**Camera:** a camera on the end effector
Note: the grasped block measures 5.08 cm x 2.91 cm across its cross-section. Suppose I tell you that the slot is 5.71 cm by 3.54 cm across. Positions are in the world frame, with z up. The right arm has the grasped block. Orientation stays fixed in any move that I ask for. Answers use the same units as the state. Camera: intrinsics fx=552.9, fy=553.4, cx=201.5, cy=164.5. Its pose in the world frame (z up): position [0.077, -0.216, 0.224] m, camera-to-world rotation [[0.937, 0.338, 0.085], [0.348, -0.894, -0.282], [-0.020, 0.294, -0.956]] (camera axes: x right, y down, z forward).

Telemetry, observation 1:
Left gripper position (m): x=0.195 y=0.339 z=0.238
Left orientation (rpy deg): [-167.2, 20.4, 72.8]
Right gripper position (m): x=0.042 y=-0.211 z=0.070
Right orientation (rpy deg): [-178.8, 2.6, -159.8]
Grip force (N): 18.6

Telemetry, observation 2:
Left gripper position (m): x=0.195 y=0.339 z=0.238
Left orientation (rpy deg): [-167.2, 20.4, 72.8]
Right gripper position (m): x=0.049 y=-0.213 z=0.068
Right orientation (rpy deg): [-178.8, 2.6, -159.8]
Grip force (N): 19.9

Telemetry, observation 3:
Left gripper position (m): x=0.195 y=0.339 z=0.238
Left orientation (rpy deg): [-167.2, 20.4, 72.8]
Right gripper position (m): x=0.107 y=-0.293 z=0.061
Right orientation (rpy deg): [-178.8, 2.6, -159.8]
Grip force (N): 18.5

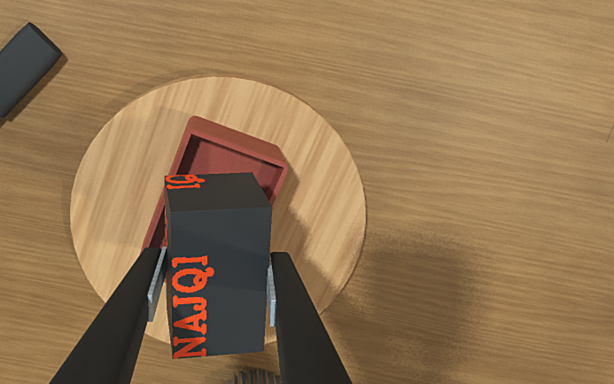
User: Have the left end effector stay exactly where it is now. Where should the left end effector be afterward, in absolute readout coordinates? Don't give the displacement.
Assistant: x=0.195 y=0.339 z=0.238

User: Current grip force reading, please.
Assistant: 18.5 N

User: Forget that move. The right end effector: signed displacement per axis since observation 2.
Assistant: x=0.058 y=-0.080 z=-0.007
